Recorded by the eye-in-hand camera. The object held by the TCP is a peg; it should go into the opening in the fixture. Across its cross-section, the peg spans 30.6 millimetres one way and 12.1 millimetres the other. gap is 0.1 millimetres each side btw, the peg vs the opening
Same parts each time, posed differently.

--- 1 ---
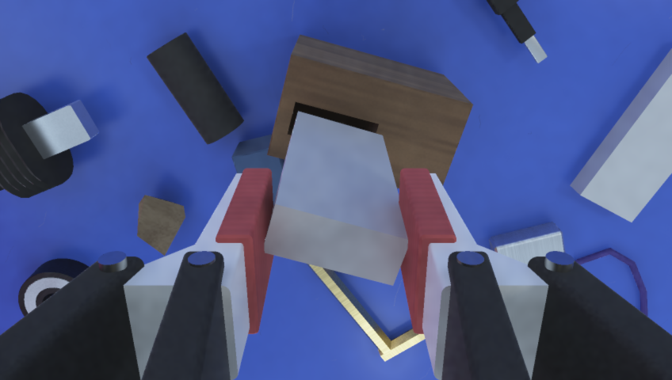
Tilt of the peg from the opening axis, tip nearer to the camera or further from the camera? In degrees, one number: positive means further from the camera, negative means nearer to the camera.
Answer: -0.2
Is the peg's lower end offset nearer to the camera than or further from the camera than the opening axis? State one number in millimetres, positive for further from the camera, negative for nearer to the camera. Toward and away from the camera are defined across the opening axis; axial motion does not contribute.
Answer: 2
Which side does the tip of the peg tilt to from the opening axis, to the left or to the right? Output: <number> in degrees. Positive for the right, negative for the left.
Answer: 0.3
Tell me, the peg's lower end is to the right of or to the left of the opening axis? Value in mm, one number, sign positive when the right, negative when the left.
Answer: 1
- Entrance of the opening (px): (332, 129)

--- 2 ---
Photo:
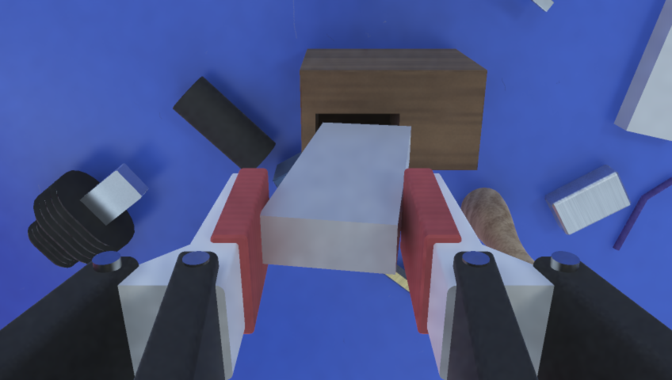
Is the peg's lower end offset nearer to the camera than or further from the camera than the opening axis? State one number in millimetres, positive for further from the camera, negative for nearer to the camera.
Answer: 1
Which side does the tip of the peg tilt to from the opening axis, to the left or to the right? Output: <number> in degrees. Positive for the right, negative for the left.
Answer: 9.2
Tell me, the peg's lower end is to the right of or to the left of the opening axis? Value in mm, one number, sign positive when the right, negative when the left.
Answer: 3
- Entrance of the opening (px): (357, 129)

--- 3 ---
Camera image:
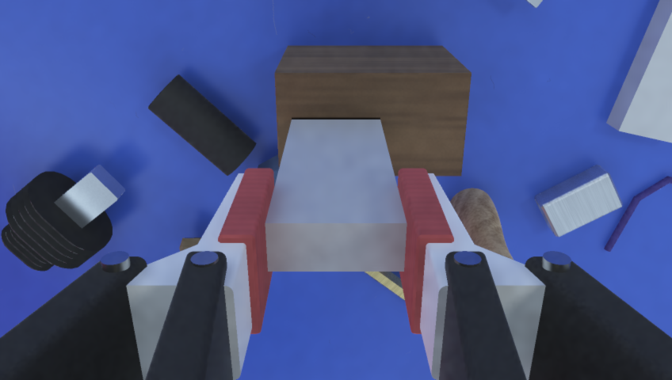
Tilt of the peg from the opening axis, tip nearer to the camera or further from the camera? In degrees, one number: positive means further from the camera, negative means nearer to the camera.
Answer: 0.0
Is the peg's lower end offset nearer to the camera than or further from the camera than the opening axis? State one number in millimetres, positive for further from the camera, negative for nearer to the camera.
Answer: 0
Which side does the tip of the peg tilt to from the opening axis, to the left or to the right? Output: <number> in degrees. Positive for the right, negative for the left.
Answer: 0.0
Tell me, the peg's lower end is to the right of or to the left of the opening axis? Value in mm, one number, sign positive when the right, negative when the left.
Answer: 0
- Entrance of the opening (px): (336, 134)

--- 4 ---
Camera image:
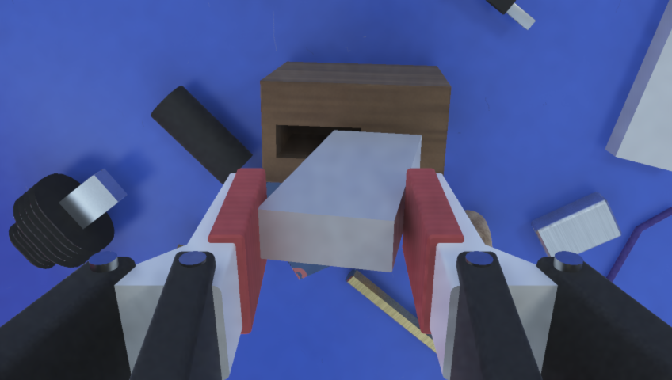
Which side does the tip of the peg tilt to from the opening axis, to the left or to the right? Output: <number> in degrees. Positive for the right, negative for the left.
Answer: 7.6
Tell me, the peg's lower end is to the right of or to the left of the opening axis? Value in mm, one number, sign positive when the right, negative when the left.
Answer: 21
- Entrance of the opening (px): (318, 143)

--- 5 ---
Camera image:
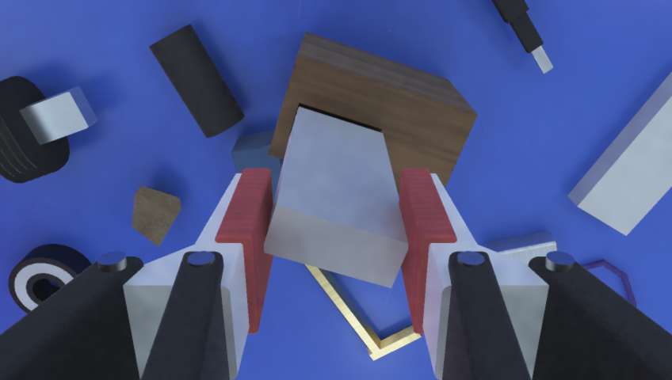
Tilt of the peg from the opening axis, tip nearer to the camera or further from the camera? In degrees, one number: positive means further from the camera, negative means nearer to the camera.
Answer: -0.1
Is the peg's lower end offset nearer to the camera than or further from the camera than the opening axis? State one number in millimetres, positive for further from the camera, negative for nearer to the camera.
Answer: 0
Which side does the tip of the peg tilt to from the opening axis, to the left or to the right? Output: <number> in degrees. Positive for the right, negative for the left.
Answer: 0.0
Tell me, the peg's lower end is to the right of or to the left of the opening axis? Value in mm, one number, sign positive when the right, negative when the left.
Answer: 0
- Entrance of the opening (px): (335, 132)

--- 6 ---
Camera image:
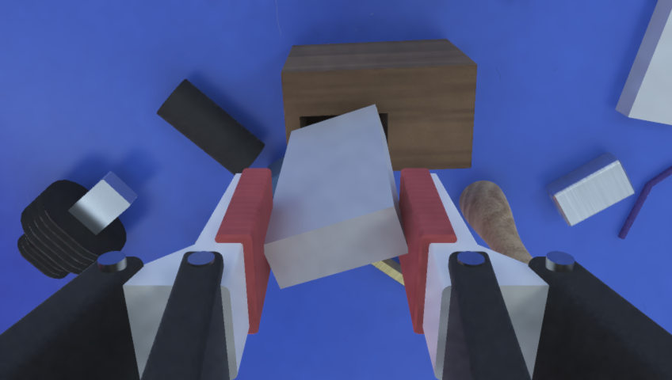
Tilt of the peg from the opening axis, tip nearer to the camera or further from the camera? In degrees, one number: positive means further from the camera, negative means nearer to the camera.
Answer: -0.9
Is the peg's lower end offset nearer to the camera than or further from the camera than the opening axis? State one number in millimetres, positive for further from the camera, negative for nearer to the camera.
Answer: 0
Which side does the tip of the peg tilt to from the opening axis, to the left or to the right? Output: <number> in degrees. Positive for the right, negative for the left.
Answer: 0.8
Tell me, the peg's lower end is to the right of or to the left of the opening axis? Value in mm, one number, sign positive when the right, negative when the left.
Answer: -2
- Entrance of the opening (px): (344, 131)

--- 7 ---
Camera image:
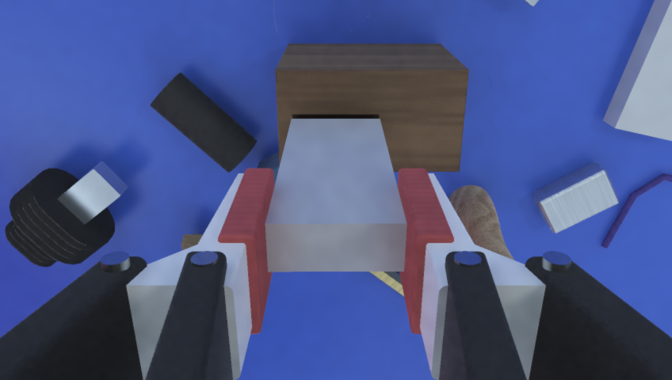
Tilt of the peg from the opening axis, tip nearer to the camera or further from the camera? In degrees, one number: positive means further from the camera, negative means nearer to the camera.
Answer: -0.4
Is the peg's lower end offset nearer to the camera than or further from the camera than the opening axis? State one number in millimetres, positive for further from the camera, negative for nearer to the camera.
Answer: 0
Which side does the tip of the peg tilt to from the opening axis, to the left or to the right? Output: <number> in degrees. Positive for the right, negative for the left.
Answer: -0.1
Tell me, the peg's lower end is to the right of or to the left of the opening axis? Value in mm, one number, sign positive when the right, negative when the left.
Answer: 0
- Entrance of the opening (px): (335, 130)
